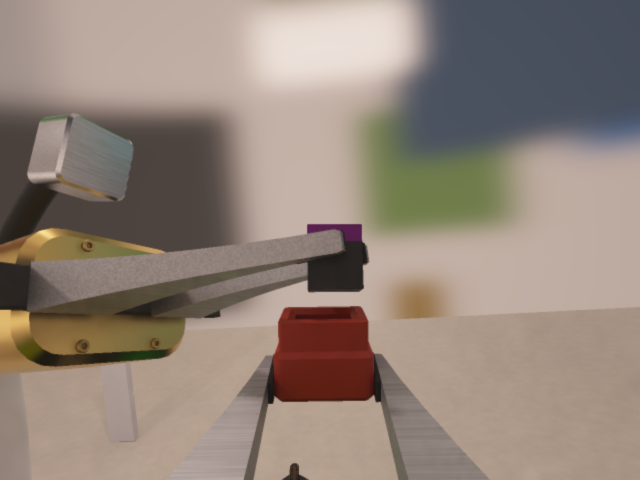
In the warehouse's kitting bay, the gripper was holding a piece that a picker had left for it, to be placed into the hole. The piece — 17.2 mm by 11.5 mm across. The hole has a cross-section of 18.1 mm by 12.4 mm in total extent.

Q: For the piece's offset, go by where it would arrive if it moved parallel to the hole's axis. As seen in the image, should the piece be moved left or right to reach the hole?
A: Left
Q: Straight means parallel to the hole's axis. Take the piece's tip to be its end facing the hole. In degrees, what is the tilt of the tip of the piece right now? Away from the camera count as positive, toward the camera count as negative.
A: -14°
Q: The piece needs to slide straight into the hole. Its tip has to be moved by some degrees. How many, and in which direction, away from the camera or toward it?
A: 14 degrees, away from the camera.
